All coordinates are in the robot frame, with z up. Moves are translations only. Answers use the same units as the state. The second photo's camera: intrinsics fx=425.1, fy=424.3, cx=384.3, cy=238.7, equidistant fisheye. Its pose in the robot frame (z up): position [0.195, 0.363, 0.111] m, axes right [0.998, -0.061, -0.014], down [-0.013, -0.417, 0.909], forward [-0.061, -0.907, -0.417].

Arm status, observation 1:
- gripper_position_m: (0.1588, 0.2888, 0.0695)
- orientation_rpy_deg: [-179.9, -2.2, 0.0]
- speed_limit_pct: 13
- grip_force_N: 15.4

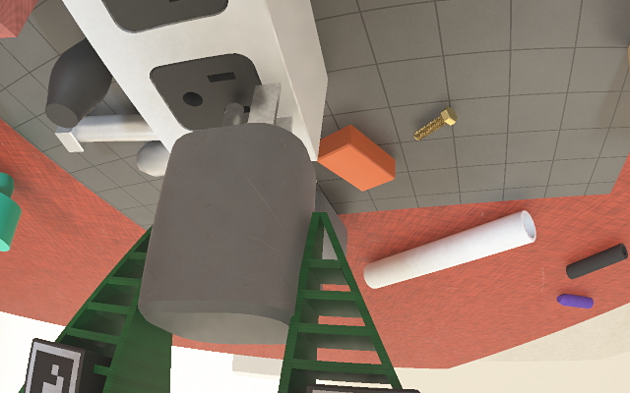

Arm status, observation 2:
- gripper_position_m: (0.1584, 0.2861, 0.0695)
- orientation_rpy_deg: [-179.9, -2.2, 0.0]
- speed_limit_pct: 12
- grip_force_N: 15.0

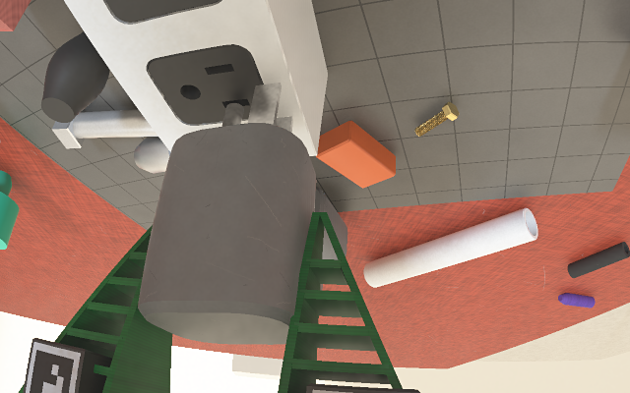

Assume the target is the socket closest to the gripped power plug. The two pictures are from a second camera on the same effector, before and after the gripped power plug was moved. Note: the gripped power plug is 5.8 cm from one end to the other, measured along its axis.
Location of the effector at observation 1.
(0.1588, 0.2888, 0.0695)

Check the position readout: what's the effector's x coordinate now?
0.1584

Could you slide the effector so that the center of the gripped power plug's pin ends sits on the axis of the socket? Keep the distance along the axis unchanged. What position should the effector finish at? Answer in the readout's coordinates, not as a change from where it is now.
(0.1472, 0.2925, 0.0695)

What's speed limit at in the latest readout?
12%
